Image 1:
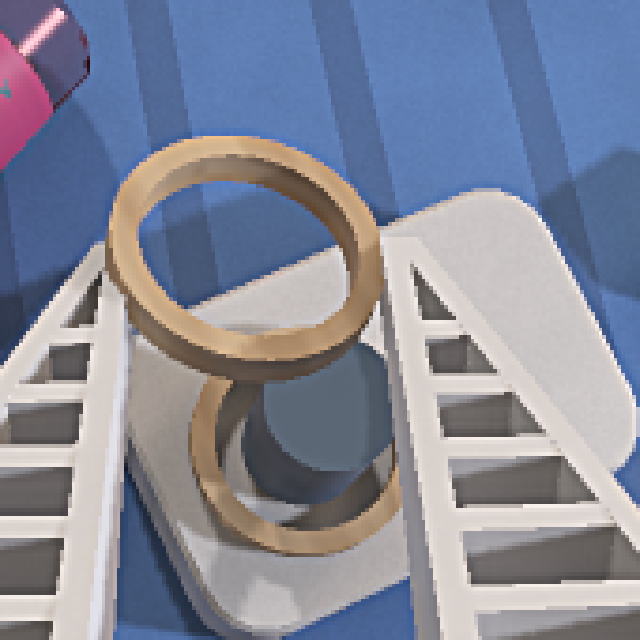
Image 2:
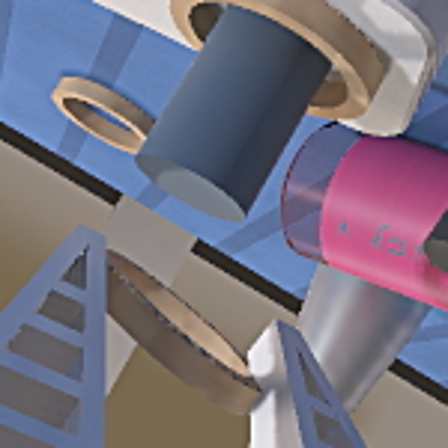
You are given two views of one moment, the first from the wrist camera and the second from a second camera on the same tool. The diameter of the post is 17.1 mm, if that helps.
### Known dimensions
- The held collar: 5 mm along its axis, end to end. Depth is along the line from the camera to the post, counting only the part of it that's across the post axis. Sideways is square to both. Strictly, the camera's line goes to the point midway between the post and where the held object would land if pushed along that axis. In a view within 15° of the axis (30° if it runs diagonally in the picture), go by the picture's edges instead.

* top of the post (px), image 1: [333, 401]
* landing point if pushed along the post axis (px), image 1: [230, 300]
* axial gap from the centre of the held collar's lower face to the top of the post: 13 mm
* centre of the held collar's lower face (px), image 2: [185, 318]

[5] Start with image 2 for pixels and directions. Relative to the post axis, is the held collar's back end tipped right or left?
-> left
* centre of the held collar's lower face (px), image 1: [241, 267]

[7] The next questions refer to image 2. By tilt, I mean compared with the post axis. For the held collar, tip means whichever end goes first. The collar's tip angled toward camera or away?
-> toward

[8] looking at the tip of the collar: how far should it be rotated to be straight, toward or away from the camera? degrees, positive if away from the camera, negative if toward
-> +17°

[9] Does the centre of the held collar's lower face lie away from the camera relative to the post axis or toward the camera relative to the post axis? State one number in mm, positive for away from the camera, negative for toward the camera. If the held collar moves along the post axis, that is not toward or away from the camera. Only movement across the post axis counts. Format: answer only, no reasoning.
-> 16

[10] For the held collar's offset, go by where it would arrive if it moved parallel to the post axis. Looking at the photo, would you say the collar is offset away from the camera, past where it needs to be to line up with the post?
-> Yes
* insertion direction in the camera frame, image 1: [-0.14, 0.26, 0.96]
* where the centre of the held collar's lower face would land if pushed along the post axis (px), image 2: [229, 241]
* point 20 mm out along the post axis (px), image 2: [115, 315]
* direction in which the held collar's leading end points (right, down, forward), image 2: [0.66, -0.74, -0.13]
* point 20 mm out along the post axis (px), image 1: [362, 361]
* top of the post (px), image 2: [189, 188]

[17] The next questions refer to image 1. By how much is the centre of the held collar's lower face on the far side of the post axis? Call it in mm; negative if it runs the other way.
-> 6

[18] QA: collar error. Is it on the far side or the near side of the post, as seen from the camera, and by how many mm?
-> Far side, 6 mm
